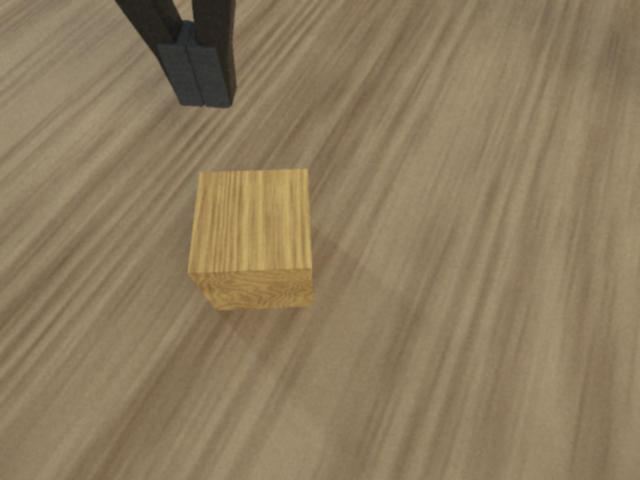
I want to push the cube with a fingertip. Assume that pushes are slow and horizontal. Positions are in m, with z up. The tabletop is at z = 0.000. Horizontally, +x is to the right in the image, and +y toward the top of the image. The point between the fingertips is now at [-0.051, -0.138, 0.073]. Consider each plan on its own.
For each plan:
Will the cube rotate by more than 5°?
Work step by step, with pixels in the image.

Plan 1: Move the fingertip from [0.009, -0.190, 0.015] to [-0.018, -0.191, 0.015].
Center of mass: [259, 243]
Path: [360, 280] to [299, 283]
Looking along the push, its line passes 0.017 m left of the center of mass.
Pushing on the left turns it clockwise.
Answer: Yes.

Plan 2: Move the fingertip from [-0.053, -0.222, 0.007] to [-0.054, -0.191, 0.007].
Center of mass: [259, 243]
Path: [217, 358] to [221, 289]
Looking along the push, its line passes 0.019 m left of the center of mass.
Pushing on the left turns it clockwise.
Answer: Yes.

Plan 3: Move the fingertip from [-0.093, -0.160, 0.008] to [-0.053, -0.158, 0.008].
Center of mass: [259, 243]
Path: [150, 228] to [231, 225]
Looking along the push, its line passes 0.018 m left of the center of mass.
Pushing on the left turns it clockwise.
Answer: Yes.

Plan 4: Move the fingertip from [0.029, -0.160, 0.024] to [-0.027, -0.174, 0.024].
Center of mass: [259, 243]
Path: [402, 212] to [278, 238]
The line of the push goes through the center of mass.
That leaves almost no lever to turn it.
Answer: No.
